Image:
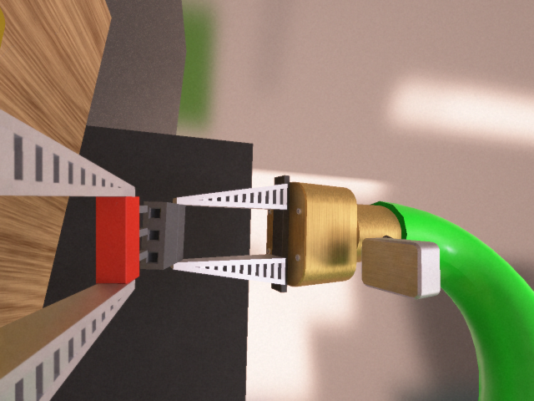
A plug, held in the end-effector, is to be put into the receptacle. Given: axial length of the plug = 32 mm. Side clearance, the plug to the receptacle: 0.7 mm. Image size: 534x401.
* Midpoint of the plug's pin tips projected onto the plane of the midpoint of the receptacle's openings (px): (146, 230)
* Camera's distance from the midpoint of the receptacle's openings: 16.4 cm
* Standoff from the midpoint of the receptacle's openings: 2.3 mm
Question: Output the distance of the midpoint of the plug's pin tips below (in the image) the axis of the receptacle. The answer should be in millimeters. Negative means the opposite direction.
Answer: -2.8
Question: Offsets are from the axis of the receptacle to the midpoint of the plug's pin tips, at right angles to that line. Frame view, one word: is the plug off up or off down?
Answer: up
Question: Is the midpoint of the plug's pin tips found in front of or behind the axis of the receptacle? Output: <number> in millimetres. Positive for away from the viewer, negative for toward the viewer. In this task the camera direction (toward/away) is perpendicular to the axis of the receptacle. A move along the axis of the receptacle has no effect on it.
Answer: +3.8
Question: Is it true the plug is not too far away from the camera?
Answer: No
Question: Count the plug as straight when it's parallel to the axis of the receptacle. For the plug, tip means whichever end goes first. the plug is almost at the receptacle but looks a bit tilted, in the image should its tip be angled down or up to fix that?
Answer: its tip should be angled down.
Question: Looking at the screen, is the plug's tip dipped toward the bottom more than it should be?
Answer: No
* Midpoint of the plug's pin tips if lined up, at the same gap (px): (151, 235)
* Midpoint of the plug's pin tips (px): (144, 231)
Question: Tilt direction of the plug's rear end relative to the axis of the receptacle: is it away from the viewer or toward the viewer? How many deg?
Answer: 1 deg away
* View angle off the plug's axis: 25 deg
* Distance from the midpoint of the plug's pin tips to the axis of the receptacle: 4.7 mm
